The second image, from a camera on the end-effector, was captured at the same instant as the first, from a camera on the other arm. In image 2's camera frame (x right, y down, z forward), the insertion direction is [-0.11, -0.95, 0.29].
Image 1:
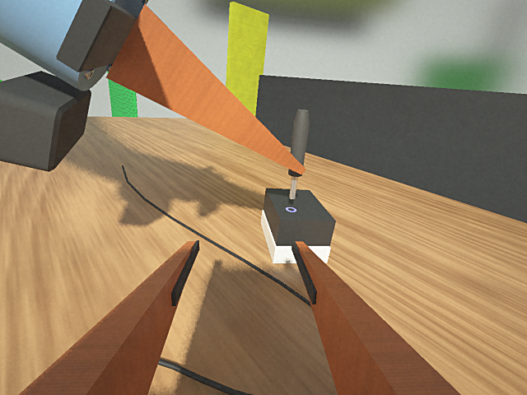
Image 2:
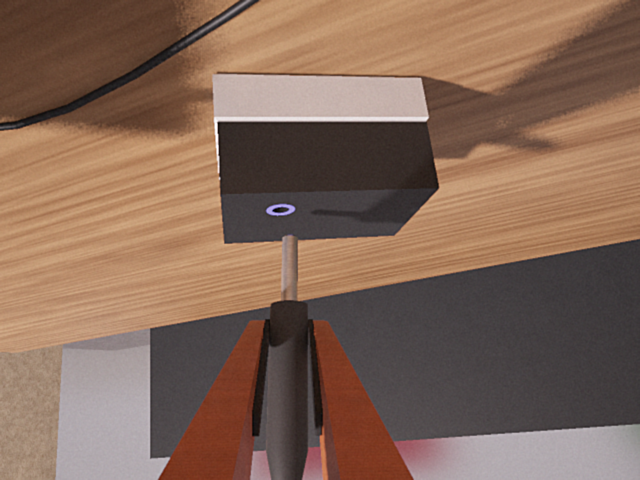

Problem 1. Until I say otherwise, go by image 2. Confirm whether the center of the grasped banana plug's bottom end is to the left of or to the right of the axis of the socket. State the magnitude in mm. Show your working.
Tip at x=290, y=236, socket at x=280, y=209
Gap along the axis ≈ 7.4 mm
Pushed straight in, it lands at x=287, y=209
Its miss has a component of 7.0 px to the right
Scale that way ≈ 3.87 px/mm
Offset = 7.0 / 3.87 = 1.8 mm
So: Right, 1.8 mm

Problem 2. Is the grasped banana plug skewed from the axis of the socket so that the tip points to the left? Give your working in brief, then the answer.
Tip at x=290, y=236
50 mm back along its center line: x=287, y=449
If it were straight, that would be at x=309, y=447
The difference has a component of 22.1 px to the left
At about 4.57 px/mm, that's 22.1 / 4.57 = 4.8 mm
Its tail end leans asin(4.8 / 50) = 6° that way, so its tip points to the right
So: No

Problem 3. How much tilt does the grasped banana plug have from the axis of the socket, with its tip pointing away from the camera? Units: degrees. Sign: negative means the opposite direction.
5
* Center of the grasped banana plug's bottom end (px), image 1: x=292, y=198
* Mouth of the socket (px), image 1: x=291, y=209
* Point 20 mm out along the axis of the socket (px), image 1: x=295, y=181
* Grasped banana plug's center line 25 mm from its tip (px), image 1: x=296, y=163
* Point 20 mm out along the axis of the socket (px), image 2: x=287, y=285
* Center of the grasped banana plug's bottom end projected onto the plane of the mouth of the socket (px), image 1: x=290, y=208

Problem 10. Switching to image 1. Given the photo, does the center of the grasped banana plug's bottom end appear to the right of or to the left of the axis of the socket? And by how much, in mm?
Left, 0.5 mm
